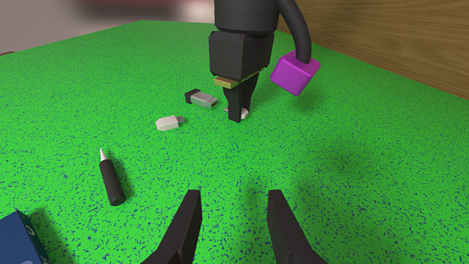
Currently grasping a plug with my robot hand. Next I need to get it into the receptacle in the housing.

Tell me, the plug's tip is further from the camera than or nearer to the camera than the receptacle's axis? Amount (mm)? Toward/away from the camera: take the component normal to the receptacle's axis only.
Can't tell exactly from this view: probably between 9 mm nearer and 3 mm further. I'd look again from closer, or from another side.
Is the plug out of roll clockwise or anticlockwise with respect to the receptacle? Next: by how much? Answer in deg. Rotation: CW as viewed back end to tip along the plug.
Unclear from this view: somewhere between 20.0 degrees clockwise and 27.0 degrees anticlockwise. A closer look or another angle would help.
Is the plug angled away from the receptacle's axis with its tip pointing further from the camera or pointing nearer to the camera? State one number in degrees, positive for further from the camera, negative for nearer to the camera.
+0.1
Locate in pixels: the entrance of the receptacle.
(214, 103)
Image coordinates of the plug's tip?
(226, 108)
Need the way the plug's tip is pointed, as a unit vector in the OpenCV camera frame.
[-0.85, -0.35, 0.40]
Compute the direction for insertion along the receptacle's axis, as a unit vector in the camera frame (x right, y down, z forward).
[-0.85, -0.36, 0.39]
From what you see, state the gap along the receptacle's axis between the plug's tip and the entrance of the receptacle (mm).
23 mm
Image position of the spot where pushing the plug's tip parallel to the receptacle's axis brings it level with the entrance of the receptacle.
(214, 103)
